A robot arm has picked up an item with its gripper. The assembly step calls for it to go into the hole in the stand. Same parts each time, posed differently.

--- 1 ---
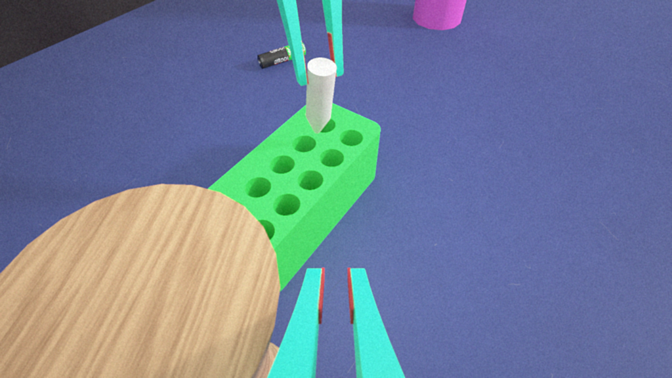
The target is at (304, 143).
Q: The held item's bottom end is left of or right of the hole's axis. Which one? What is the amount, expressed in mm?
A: 9 mm right
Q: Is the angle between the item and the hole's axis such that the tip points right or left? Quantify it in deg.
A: 6° left
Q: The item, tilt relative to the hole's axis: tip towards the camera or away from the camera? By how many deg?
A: 3° away
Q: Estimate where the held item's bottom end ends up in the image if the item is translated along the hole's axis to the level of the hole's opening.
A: (317, 142)
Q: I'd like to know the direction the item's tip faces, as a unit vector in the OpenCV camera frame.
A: [-0.10, 0.58, 0.81]

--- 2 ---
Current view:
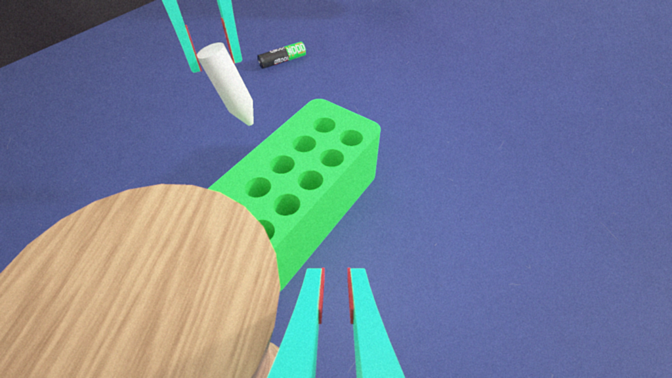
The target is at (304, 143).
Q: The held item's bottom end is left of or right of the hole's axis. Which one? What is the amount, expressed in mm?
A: 31 mm left
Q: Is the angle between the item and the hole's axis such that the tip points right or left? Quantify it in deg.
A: 14° right
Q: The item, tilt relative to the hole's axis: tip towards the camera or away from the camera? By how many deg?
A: 8° towards
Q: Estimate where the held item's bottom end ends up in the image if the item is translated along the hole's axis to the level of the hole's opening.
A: (256, 146)
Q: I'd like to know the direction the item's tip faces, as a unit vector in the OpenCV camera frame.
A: [0.26, 0.66, 0.71]

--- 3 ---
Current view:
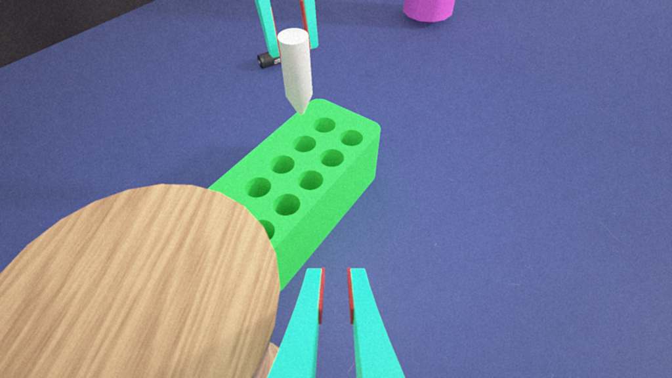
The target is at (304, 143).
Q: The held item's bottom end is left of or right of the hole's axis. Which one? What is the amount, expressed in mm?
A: 0 mm
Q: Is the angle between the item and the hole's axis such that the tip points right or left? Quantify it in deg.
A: 0°
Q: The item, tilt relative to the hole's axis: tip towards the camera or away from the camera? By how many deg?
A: 0°
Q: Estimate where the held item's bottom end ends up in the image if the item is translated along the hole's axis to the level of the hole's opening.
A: (304, 143)
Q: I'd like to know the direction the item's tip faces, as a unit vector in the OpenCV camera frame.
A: [0.01, 0.62, 0.78]

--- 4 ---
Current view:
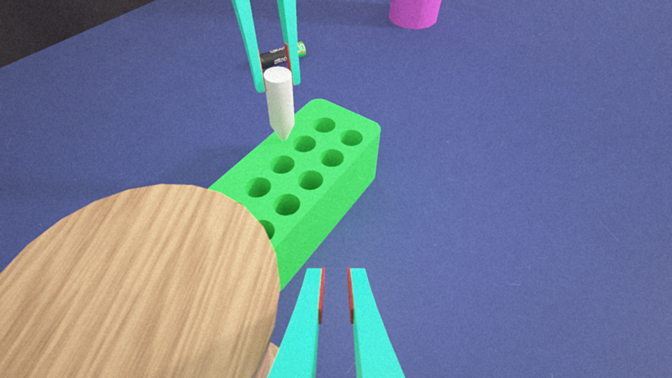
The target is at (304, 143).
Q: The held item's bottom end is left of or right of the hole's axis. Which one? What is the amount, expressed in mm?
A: 13 mm left
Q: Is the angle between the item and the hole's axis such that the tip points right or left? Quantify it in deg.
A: 3° left
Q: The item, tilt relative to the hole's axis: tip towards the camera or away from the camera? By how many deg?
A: 0°
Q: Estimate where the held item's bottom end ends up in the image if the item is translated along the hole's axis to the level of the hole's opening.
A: (284, 141)
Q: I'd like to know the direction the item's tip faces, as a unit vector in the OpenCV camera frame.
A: [-0.04, 0.63, 0.78]

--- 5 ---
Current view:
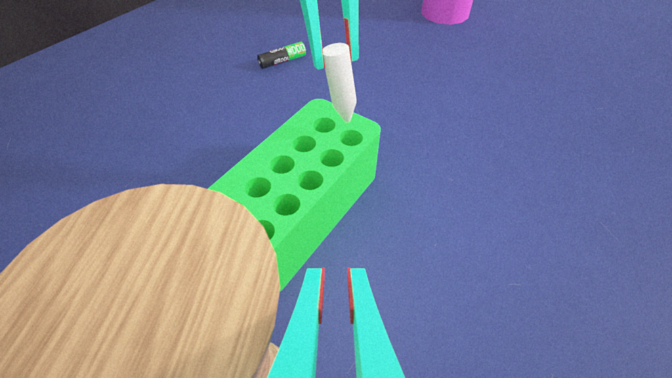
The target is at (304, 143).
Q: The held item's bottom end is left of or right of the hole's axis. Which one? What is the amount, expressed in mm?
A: 29 mm right
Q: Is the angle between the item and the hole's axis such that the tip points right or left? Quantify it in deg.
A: 9° right
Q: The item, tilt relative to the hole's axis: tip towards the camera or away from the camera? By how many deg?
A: 7° towards
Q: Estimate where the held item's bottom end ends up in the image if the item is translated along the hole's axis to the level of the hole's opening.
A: (347, 133)
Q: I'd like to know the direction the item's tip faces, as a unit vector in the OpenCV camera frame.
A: [0.17, 0.69, 0.70]

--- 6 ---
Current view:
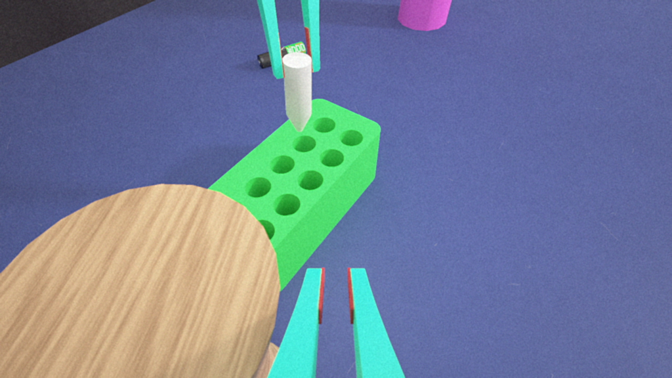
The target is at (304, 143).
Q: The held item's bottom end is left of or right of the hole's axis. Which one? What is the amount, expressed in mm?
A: 2 mm left
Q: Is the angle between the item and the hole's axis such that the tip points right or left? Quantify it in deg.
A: 4° left
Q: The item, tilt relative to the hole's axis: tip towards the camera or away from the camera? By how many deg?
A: 1° towards
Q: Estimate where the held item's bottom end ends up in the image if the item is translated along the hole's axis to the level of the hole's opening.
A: (301, 143)
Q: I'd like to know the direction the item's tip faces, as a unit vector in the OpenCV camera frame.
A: [-0.05, 0.64, 0.77]

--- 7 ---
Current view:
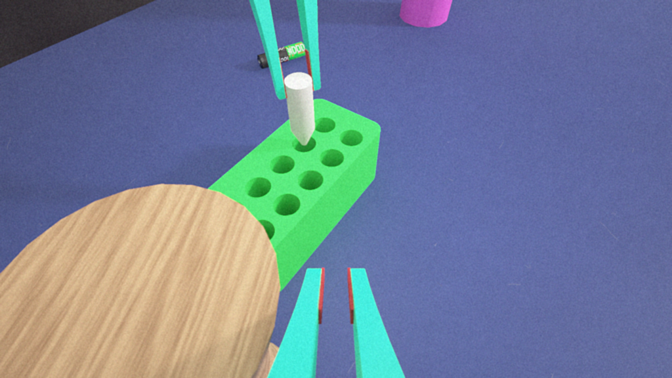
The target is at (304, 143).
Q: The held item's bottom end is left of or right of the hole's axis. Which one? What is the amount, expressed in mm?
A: 0 mm
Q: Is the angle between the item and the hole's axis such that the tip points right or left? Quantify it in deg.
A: 0°
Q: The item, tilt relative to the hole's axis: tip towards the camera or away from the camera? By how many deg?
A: 0°
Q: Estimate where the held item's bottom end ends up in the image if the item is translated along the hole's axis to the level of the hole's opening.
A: (304, 143)
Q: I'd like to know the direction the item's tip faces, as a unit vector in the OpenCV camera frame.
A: [0.00, 0.61, 0.79]

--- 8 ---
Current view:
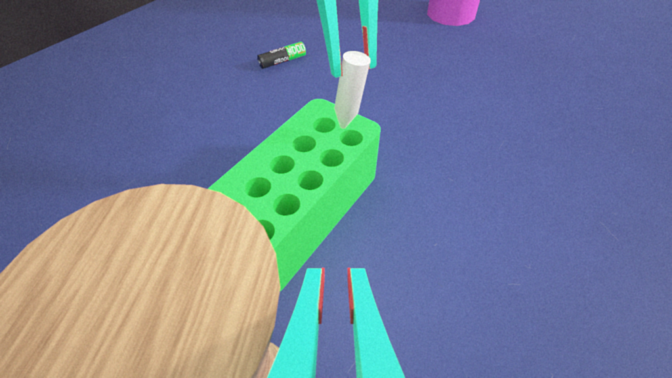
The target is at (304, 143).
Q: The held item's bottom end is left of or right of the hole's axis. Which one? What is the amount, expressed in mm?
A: 26 mm right
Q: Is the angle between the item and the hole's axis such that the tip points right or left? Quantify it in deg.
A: 9° left
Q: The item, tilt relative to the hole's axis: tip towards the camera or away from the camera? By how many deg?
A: 3° towards
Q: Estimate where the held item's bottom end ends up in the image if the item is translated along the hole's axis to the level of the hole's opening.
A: (342, 136)
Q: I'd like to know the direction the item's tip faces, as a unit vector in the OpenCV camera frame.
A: [-0.15, 0.66, 0.74]
